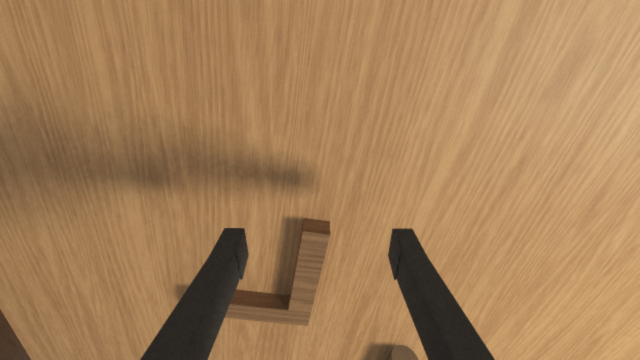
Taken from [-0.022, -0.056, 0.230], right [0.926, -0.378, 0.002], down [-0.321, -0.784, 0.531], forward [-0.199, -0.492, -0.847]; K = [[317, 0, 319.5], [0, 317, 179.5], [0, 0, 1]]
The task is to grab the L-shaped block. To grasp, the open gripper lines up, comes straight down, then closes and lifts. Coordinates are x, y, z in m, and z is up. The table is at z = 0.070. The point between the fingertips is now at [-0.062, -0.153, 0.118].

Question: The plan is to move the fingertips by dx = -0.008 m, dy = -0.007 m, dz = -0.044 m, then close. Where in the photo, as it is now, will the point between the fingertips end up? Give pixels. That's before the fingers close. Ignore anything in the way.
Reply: [310, 203]

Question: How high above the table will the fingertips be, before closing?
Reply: 0.005 m

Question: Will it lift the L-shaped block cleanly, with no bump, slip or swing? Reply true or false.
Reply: false

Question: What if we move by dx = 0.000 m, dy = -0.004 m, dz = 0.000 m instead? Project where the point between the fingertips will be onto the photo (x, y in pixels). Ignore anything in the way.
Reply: [321, 247]

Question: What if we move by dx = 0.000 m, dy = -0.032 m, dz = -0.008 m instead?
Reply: [340, 271]
